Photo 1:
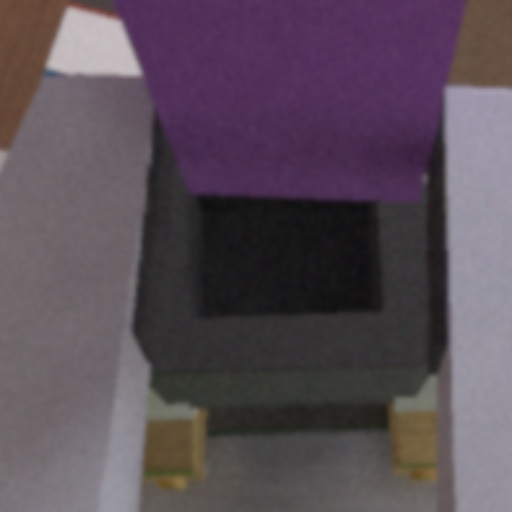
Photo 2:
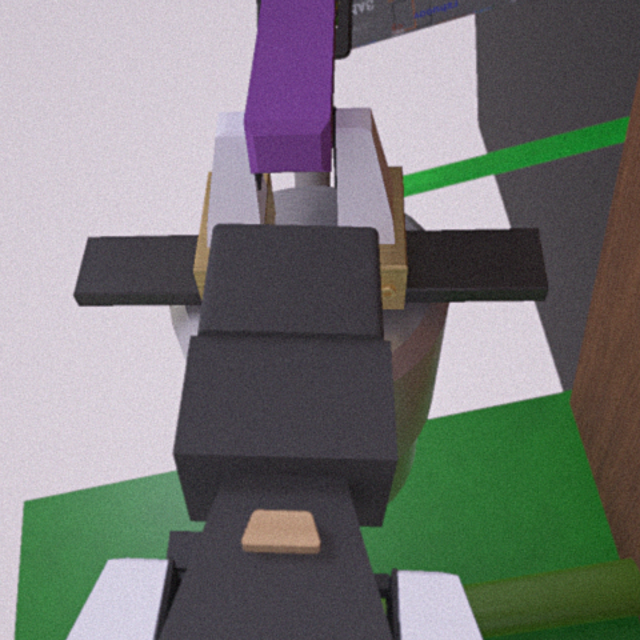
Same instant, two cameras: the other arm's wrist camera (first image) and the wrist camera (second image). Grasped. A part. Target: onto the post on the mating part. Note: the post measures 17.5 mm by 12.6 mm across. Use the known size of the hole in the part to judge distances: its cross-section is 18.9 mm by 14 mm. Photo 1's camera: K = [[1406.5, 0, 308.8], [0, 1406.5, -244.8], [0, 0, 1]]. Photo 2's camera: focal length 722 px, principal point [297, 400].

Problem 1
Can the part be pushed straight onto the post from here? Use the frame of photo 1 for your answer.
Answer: No. Turn the part 4.1° anticlockwise, as seen from its rear end. Shift the part 2.9 mm to the right and 3.0 mm toward the top of the picture. Then guide it straight on.
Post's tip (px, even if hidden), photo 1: [307, 122]
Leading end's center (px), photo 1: [283, 239]
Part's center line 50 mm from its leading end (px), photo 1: [289, 315]
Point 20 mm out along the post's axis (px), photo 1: [311, 180]
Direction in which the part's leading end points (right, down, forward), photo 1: [0.00, -0.49, -0.87]
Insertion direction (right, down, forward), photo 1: [-0.02, -0.49, -0.87]
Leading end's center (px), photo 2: [295, 274]
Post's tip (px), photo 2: [288, 153]
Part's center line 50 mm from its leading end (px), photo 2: [284, 522]
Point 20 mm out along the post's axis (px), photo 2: [282, 218]
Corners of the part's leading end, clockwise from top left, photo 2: [211, 221], [379, 225], [368, 319], [222, 315]
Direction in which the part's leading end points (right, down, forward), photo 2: [0.03, -0.82, 0.58]
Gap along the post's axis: 31.6 mm
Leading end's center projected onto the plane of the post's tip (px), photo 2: [302, 165]
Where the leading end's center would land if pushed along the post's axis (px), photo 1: [270, 161]
